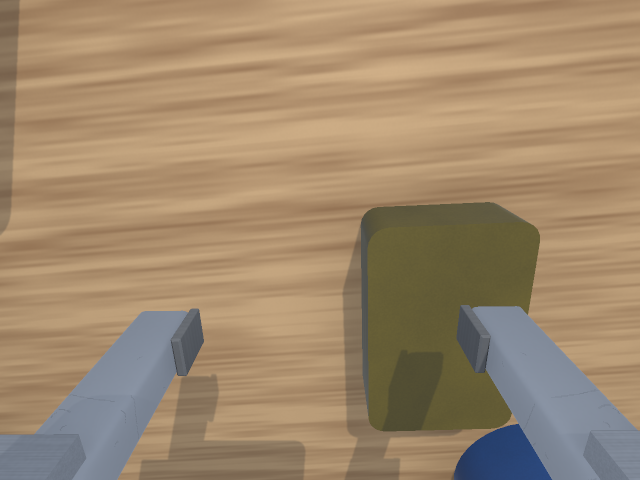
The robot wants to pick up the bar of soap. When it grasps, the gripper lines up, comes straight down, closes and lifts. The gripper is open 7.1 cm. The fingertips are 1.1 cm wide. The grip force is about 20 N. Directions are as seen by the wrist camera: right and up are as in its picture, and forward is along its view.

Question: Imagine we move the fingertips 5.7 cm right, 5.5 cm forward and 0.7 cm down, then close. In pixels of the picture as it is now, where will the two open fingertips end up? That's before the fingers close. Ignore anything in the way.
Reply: [376, 311] and [544, 309]

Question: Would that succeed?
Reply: No.

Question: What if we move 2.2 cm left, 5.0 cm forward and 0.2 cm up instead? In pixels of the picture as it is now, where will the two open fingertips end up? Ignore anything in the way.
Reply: [187, 292] and [359, 290]

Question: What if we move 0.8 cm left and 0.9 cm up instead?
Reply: [175, 293] and [430, 290]

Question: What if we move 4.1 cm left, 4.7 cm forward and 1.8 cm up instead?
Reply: [138, 255] and [312, 252]

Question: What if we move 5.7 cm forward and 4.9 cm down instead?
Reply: [243, 408] and [408, 406]
